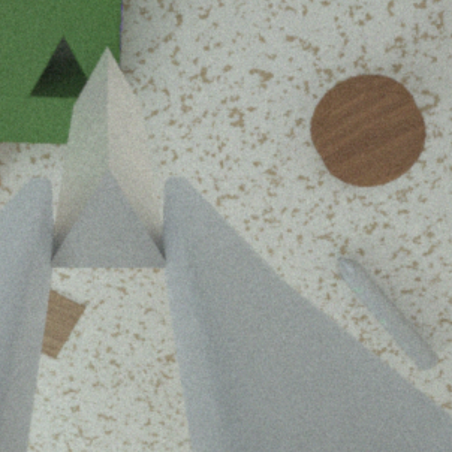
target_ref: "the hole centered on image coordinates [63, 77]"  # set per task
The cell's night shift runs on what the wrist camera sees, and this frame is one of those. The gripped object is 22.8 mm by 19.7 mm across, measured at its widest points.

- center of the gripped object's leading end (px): (107, 87)
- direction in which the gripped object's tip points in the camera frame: [0.00, -0.46, 0.89]
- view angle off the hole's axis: 15°
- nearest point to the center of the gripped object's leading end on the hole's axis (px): (62, 80)
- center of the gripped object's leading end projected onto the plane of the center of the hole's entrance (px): (107, 84)
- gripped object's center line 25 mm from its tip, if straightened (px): (105, 110)

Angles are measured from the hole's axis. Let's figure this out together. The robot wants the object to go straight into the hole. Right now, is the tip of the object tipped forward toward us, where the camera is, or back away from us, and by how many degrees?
Back away from us, 2 degrees.

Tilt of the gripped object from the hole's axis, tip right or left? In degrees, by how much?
left, 1°
